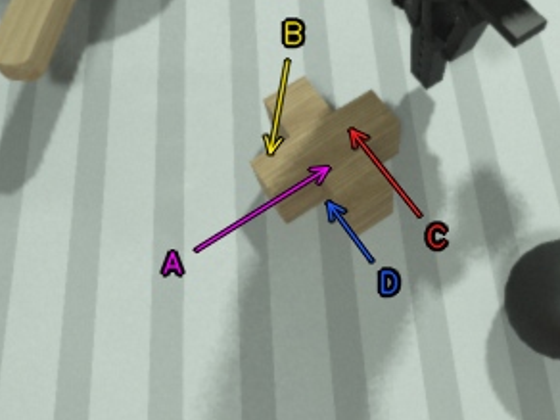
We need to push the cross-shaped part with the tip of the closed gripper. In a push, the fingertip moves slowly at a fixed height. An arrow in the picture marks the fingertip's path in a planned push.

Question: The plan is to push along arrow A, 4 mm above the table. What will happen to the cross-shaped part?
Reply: It slides along with almost no turn.
